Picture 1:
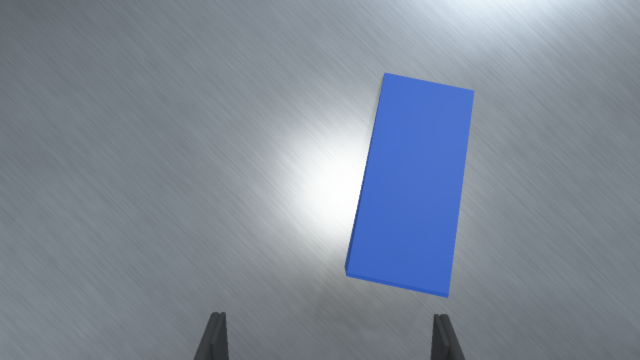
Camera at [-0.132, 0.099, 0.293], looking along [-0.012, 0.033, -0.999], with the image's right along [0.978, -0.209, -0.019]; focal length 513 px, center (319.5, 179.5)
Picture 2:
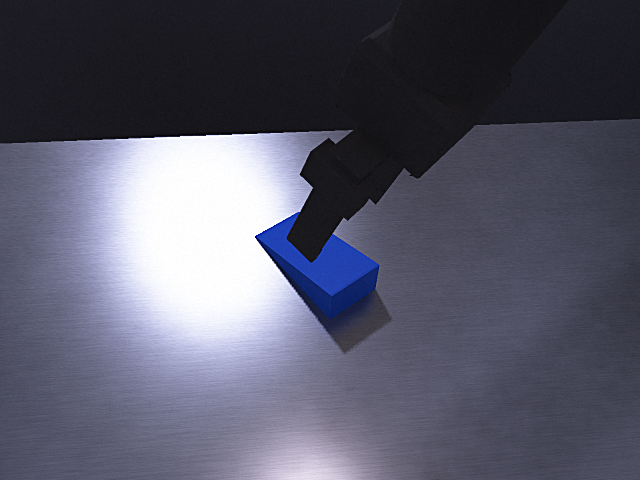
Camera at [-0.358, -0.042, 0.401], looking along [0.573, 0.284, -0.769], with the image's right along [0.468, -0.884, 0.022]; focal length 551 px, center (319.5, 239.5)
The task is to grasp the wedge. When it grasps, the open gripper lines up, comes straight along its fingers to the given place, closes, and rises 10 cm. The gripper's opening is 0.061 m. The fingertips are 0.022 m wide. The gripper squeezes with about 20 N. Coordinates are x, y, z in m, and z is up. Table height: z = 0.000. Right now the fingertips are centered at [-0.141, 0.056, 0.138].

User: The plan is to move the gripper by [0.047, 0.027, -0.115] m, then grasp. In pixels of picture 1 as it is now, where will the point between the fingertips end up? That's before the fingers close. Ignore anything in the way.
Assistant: [406, 212]

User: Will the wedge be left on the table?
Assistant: No
